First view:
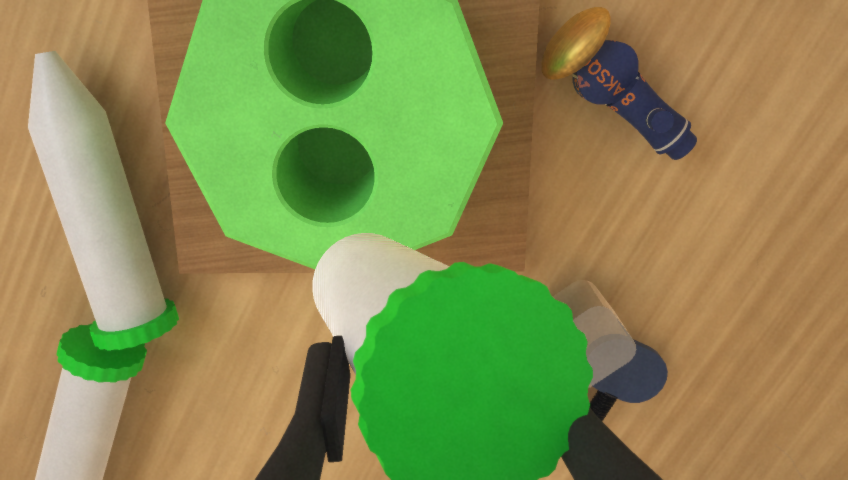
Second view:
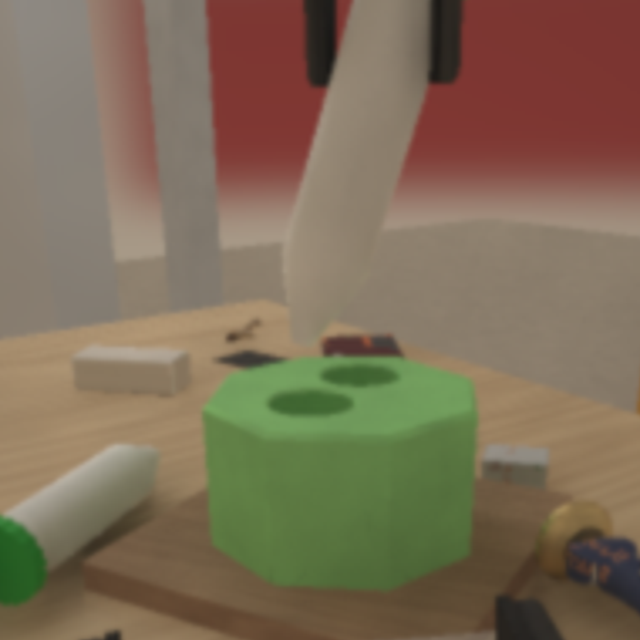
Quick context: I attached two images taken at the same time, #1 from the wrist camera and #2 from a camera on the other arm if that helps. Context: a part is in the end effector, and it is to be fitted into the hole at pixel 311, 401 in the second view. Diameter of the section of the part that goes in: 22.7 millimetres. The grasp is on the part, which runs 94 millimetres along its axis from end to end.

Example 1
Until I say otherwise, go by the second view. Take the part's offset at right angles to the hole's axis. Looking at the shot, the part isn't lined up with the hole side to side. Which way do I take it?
Right

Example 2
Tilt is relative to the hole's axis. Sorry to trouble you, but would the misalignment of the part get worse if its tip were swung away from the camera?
No

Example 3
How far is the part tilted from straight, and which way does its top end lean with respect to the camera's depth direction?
5 degrees, top end away from the camera

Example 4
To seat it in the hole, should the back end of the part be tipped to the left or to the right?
left

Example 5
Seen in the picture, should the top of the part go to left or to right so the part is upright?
left

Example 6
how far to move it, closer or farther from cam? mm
farther, 19.3 mm

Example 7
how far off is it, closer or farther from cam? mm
closer, 19.3 mm
